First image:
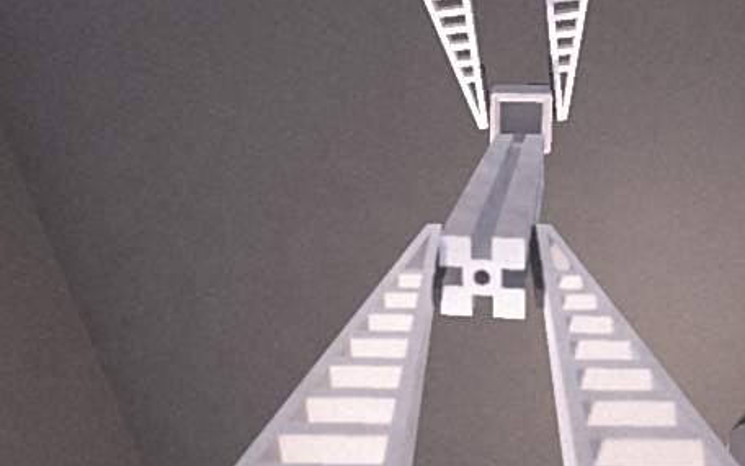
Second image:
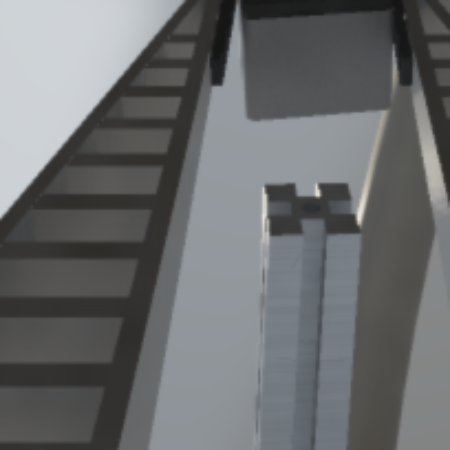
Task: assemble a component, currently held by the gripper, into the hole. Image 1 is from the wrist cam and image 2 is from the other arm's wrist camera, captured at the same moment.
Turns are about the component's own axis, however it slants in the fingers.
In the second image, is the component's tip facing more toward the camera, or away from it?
Toward
